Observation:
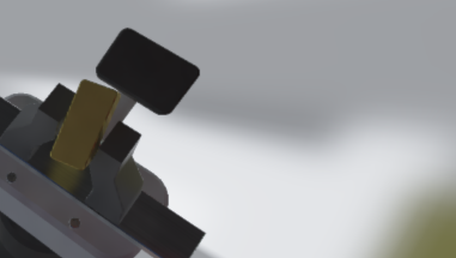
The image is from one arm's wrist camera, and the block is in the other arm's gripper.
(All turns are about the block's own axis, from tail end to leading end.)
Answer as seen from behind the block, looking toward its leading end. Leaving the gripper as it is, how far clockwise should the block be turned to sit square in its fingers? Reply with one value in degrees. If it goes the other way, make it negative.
-11

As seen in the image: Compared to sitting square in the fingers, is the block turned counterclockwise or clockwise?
counterclockwise
